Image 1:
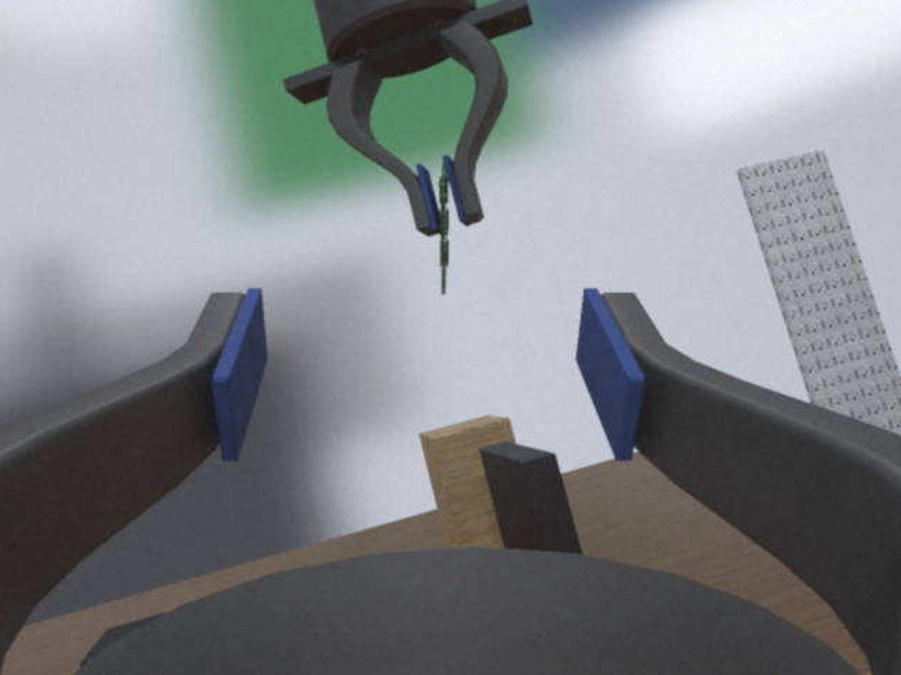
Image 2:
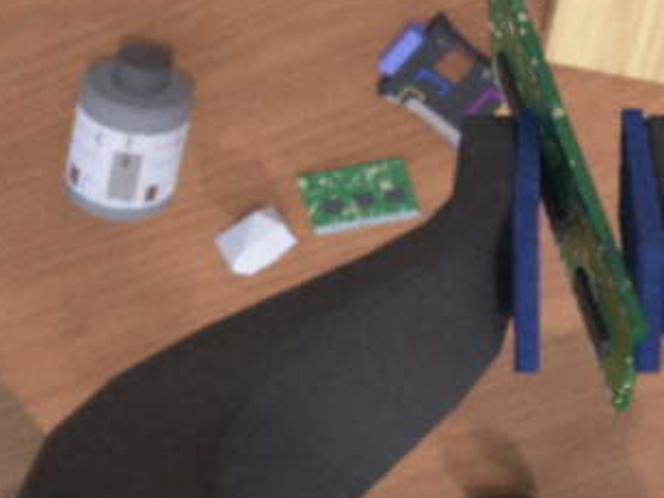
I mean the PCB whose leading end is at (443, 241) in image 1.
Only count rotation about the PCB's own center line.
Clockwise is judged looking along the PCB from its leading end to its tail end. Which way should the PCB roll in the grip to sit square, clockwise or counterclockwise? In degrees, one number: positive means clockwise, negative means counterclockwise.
-18
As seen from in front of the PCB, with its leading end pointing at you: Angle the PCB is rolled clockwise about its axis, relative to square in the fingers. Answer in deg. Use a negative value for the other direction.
18
